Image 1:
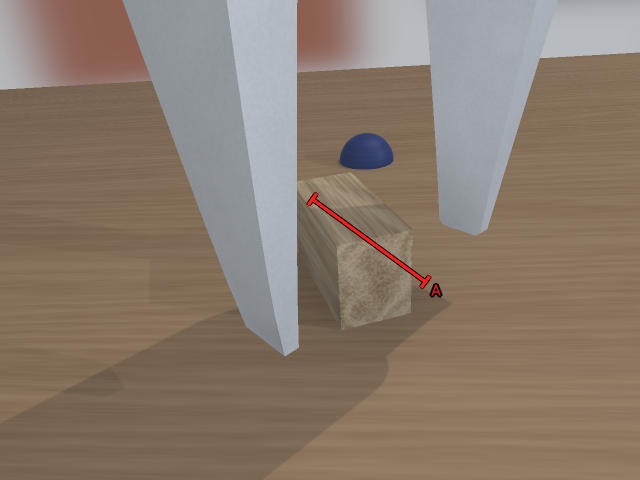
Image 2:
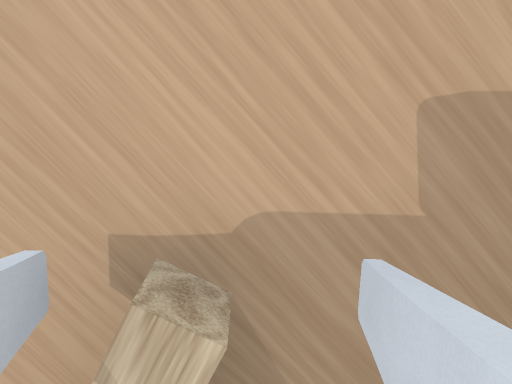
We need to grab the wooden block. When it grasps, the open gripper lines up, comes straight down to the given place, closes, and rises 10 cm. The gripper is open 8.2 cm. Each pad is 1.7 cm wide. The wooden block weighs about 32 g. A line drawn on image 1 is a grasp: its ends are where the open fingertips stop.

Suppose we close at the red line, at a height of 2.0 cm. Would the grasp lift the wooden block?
Yes
